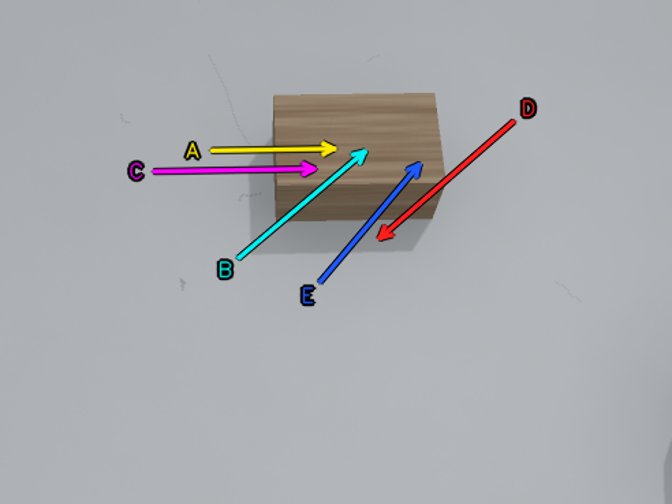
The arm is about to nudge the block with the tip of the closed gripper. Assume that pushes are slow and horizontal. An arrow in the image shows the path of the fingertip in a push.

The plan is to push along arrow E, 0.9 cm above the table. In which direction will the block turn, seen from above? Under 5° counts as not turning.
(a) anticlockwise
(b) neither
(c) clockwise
a
